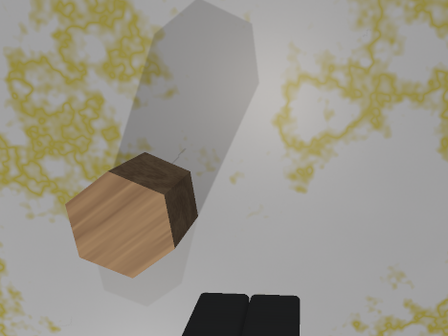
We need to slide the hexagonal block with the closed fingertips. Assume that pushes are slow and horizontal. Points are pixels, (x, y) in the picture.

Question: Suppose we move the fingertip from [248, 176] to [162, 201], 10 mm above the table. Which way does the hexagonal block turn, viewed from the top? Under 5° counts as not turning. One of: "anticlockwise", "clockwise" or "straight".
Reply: straight
